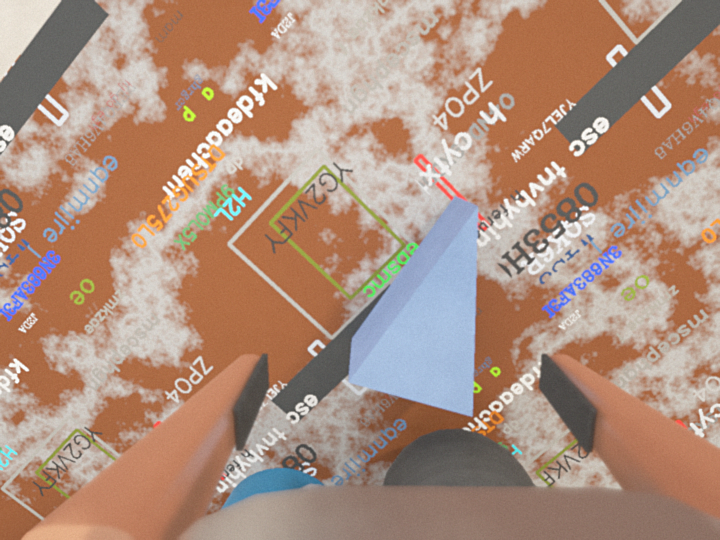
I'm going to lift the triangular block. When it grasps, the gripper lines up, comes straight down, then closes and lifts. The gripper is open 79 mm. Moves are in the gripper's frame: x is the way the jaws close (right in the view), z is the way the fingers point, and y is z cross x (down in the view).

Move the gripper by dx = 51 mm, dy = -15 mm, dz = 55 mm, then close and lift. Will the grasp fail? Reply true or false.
true
